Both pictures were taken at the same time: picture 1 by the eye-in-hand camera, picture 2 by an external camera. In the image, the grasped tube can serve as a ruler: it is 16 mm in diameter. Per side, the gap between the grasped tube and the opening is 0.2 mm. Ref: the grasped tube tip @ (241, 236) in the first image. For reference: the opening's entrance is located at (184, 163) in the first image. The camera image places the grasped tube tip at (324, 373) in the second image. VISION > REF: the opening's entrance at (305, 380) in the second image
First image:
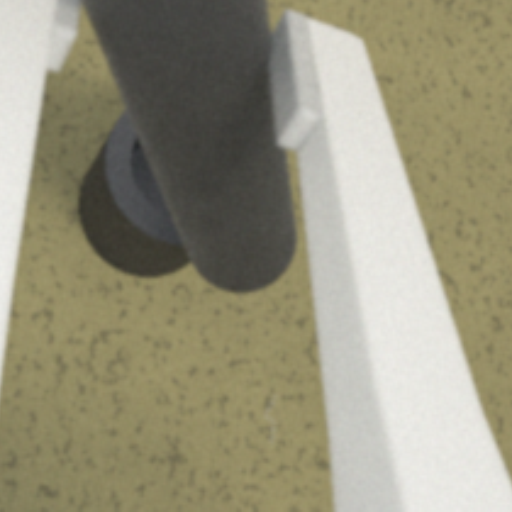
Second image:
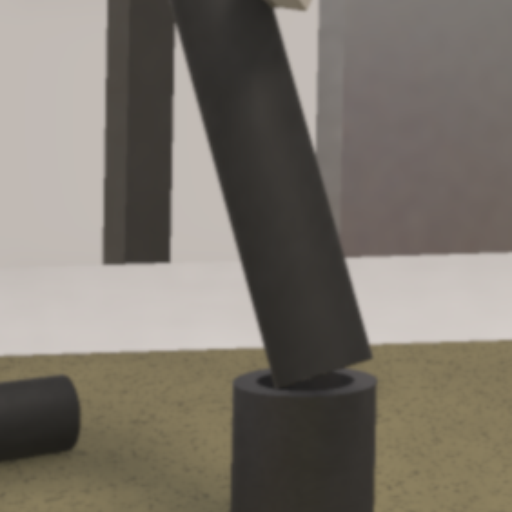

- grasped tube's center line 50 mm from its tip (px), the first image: (202, 93)
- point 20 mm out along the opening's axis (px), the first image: (218, 125)
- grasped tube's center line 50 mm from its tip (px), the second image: (242, 76)
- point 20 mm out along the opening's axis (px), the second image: (308, 261)
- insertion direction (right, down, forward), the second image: [-0.02, 1.00, 0.02]
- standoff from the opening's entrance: 0.0039 m
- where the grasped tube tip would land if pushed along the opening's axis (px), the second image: (324, 397)
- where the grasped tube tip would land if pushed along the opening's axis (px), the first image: (234, 241)
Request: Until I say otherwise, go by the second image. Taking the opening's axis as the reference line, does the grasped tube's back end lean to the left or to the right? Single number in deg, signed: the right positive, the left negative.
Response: -17
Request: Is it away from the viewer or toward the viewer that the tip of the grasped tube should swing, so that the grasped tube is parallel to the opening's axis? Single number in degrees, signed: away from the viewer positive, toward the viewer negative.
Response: +13
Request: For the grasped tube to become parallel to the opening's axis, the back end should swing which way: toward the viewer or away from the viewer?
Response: toward
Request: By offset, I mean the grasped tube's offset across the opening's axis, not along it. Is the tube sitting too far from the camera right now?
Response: No
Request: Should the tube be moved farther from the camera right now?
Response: Yes
